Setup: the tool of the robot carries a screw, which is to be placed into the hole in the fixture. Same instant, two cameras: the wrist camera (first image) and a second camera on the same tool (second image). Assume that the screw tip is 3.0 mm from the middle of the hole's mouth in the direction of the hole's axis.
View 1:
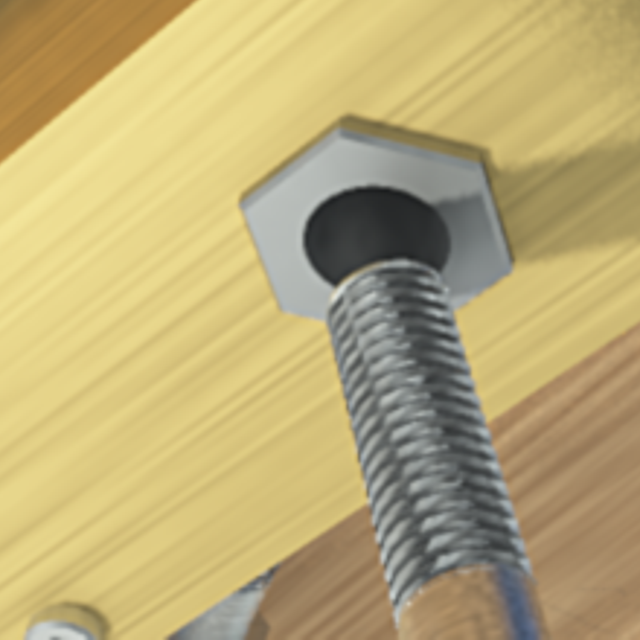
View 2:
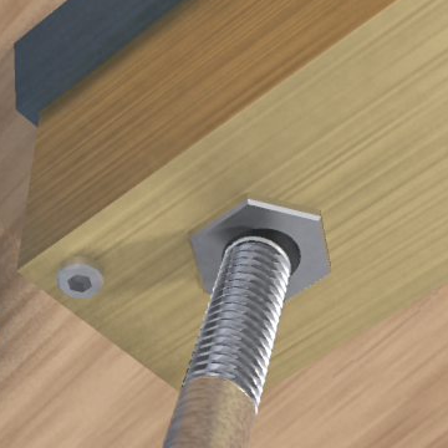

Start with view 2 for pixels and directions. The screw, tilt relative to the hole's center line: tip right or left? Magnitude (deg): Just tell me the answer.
Right, 14 deg
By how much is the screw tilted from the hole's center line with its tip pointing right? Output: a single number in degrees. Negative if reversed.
14
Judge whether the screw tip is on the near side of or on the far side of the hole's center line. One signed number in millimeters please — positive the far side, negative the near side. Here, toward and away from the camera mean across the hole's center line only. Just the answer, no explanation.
-2.3
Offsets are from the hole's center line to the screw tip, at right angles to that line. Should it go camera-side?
No.
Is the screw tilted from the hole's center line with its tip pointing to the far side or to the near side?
Far side
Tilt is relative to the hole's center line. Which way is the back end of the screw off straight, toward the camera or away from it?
Toward the camera, by 8°.
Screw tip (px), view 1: (385, 301)
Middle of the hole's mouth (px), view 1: (376, 243)
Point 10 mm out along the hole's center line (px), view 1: (363, 355)
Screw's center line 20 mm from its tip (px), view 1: (457, 571)
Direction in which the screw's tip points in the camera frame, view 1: [-0.26, -0.58, 0.77]
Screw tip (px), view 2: (258, 263)
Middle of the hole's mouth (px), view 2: (261, 258)
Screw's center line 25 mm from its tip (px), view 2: (211, 426)
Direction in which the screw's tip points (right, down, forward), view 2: [0.26, -0.39, 0.88]
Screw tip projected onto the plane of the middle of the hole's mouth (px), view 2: (255, 244)
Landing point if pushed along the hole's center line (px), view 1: (389, 269)
